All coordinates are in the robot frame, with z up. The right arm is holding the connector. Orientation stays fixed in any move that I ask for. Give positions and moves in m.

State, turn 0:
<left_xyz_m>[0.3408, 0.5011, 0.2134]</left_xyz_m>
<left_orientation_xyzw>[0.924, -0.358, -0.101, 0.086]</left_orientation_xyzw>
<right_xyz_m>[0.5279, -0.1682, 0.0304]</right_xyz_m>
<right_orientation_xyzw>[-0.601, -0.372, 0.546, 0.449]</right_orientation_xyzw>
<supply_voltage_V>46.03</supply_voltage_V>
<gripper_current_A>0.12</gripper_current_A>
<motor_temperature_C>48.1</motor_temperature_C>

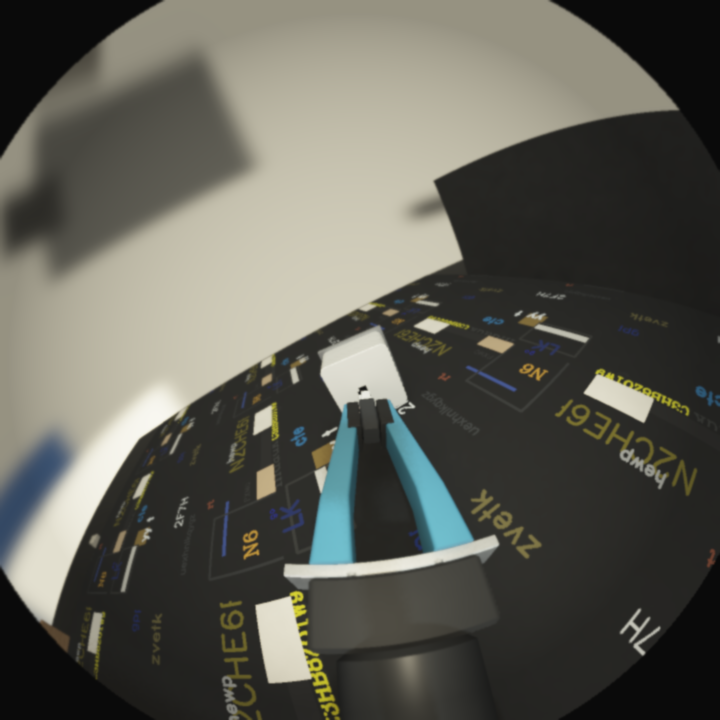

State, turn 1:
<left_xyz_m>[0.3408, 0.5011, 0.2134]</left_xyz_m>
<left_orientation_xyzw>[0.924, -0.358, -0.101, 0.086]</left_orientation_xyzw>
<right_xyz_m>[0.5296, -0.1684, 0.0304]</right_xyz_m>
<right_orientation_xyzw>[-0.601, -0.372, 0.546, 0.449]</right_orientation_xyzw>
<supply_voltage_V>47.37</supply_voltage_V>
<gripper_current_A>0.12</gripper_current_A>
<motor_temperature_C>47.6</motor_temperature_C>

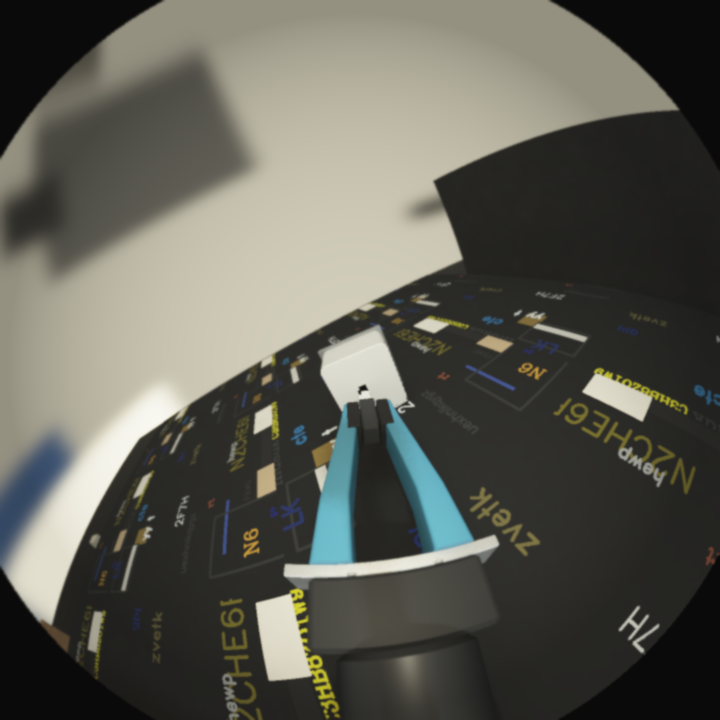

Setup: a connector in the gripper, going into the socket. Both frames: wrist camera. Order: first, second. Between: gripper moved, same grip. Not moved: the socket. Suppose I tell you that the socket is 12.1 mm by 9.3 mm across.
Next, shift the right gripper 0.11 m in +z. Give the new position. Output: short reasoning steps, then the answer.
Now at [0.5296, -0.1684, 0.0304]
Move by [0.0000, 0.0000, 0.1100]
x: 0.5296 + 0.0000 = 0.5296
y: -0.1684 + 0.0000 = -0.1684
z: 0.0304 + 0.1100 = 0.1404
So: [0.5296, -0.1684, 0.1404]
